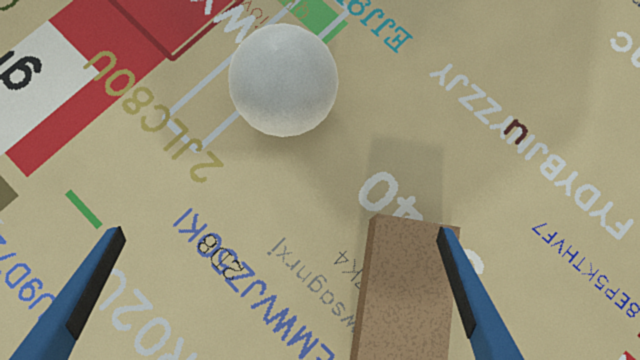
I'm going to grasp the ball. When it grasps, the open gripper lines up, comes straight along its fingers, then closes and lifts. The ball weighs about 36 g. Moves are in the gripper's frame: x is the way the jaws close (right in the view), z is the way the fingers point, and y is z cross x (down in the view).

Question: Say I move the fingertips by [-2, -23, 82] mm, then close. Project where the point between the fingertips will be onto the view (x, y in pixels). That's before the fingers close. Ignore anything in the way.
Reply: [285, 64]

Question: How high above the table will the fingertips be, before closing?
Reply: 24 mm

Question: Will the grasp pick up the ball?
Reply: Yes.
